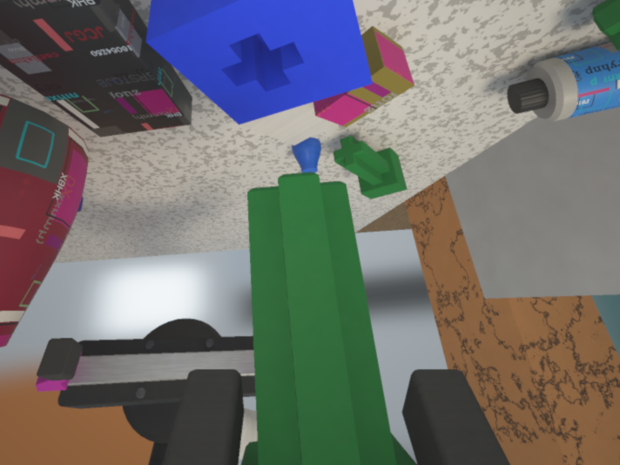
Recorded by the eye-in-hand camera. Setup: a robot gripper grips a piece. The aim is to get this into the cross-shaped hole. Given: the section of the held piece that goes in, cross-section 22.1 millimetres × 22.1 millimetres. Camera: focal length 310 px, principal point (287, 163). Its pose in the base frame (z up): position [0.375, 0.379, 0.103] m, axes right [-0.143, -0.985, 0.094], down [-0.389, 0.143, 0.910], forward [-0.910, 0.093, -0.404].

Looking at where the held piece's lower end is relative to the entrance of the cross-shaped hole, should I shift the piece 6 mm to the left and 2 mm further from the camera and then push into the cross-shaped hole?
No. Roll the piece 23° anticlockwise, as seen from its back end. Then make that move, and slide it straight in.

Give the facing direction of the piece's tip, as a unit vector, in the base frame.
[0.00, 0.00, -1.00]

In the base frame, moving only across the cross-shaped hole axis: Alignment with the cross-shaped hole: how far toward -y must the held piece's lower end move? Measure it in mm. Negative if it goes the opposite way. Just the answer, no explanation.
-6

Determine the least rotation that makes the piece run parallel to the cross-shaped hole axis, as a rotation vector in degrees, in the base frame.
[0, 0, 0]

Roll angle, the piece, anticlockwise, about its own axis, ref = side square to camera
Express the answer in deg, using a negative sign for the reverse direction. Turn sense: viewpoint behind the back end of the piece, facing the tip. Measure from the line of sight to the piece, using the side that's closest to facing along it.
-4

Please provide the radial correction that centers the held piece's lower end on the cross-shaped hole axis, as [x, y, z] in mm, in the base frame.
[-1.0, 5.7, 0.0]

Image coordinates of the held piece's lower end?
(295, 188)

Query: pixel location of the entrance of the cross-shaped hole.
(262, 66)

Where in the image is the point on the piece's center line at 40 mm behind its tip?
(318, 394)

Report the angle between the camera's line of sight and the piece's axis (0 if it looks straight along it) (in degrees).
71°

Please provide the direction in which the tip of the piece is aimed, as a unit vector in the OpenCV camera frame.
[-0.09, -0.91, 0.40]

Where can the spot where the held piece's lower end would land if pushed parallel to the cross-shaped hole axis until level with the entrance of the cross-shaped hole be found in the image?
(281, 60)

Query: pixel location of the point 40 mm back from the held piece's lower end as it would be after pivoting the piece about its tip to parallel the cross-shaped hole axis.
(318, 394)
